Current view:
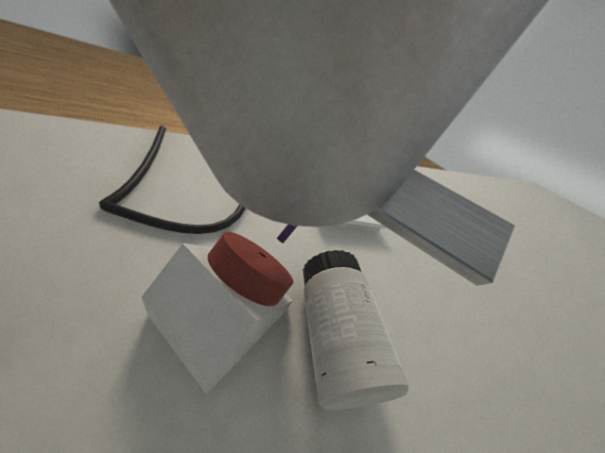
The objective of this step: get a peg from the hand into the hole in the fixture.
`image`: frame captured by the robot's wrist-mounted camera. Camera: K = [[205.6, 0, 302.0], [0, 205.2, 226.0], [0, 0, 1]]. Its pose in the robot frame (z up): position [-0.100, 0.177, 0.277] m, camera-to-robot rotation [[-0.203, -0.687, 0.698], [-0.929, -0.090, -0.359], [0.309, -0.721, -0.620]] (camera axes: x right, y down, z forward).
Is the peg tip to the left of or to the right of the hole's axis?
right
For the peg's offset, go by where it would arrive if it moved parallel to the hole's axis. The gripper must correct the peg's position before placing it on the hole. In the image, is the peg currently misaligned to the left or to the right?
To the right
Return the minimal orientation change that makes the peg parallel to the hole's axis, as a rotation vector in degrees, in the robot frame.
[-1, 0, 1]
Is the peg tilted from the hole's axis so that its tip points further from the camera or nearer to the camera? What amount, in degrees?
0 degrees
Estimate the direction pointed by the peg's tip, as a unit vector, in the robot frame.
[-0.40, 0.52, -0.75]
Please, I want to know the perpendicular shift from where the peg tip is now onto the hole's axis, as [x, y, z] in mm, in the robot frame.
[-0.4, 3.2, 2.3]
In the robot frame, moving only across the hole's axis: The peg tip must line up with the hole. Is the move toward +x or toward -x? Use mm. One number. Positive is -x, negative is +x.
0.4
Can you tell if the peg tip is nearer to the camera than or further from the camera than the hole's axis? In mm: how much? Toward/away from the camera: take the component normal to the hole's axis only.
Hard to tell from this view: probably between 2.0 mm nearer and 9.0 mm further. I'd look again from closer, or from another side.
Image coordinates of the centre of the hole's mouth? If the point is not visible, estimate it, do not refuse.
[262, 254]
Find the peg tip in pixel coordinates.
[279, 240]
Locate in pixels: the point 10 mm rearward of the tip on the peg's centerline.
[291, 227]
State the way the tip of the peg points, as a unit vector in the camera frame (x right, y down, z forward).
[-0.63, 0.77, 0.00]
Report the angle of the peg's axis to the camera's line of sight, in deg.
83 degrees
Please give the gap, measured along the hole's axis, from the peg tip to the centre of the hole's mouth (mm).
11.5 mm
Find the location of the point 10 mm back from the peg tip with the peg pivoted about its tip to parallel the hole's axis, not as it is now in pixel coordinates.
[290, 226]
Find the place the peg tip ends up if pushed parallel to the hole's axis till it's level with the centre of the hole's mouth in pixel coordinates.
[267, 257]
